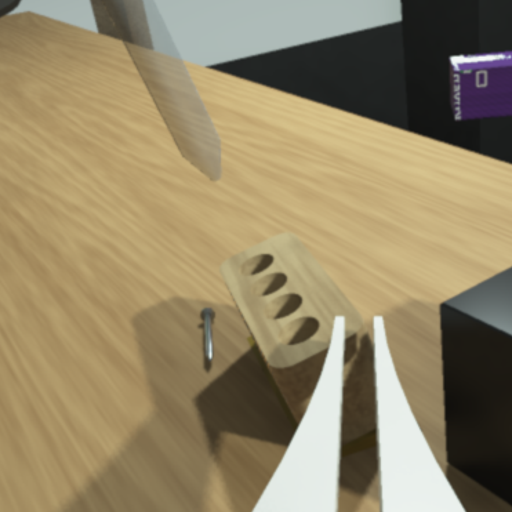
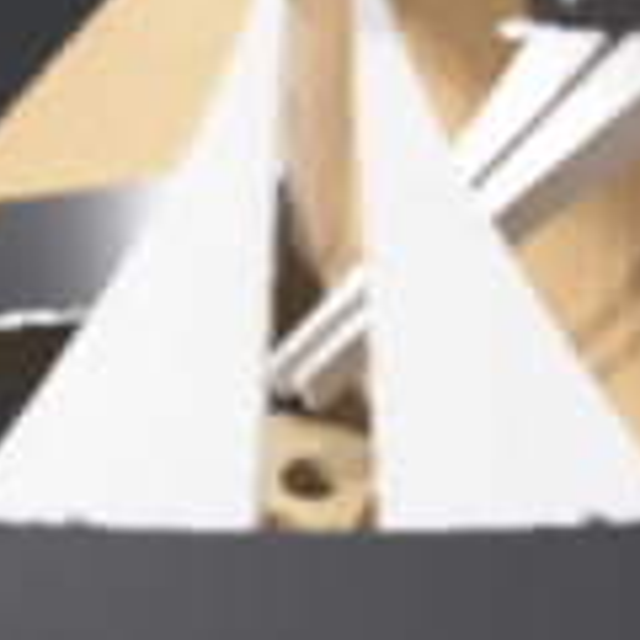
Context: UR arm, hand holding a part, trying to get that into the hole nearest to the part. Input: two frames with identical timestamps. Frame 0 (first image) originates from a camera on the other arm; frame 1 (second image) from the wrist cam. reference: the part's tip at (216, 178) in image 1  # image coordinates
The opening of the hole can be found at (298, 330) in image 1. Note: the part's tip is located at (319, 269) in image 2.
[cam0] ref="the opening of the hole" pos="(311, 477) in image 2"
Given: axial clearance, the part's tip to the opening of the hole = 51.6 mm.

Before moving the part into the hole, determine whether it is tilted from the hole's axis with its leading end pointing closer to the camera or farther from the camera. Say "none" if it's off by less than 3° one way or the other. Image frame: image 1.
none

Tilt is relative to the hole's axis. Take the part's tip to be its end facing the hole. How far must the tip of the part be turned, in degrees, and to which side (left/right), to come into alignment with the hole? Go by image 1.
1.6 degrees, left

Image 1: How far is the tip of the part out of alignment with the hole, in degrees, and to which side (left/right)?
1.6 degrees, right

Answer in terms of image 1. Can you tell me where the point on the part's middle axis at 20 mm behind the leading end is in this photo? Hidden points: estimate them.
(180, 105)

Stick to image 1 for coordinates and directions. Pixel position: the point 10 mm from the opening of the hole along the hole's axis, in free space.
(286, 303)

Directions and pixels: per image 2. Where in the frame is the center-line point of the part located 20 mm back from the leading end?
(319, 172)

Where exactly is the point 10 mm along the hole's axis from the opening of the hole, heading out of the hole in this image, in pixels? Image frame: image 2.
(309, 441)

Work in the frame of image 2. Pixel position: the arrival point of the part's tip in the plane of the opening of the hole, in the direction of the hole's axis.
(329, 478)

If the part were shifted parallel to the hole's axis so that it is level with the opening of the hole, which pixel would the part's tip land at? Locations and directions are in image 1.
(290, 337)

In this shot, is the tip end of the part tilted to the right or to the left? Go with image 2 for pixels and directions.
It's tilted to the left.
